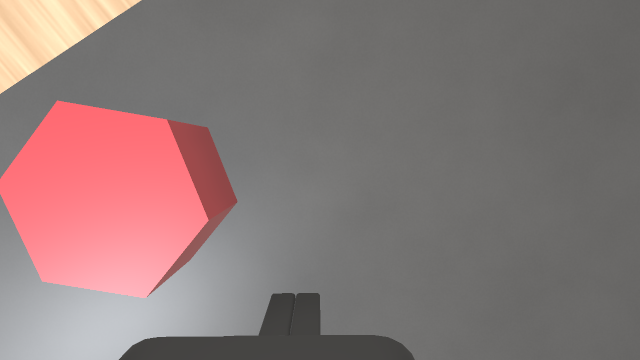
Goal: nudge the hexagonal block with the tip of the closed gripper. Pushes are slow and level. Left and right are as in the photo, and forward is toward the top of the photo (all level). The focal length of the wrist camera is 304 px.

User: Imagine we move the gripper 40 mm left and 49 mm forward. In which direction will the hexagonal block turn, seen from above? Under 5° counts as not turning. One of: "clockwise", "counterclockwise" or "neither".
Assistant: counterclockwise
